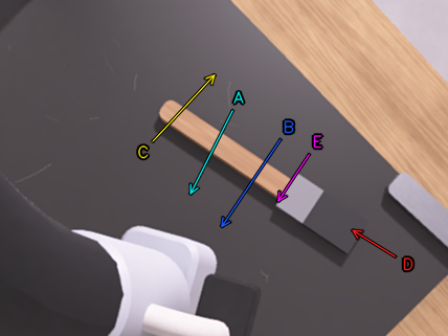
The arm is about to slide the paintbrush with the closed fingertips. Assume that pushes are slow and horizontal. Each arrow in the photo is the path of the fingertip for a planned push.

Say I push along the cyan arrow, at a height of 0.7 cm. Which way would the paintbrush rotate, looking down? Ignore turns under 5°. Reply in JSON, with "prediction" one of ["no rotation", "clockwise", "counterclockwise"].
{"prediction": "counterclockwise"}
